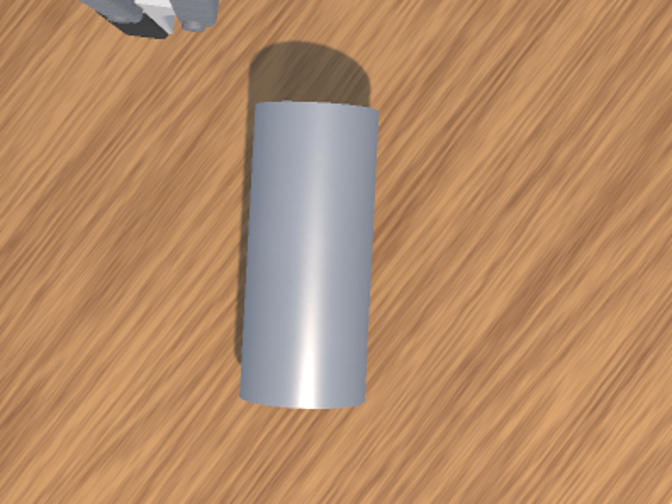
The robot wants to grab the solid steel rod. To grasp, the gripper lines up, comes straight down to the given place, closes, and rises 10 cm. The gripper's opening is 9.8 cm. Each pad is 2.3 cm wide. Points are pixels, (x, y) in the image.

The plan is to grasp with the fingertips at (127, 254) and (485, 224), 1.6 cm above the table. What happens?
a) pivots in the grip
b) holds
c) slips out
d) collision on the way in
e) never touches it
b
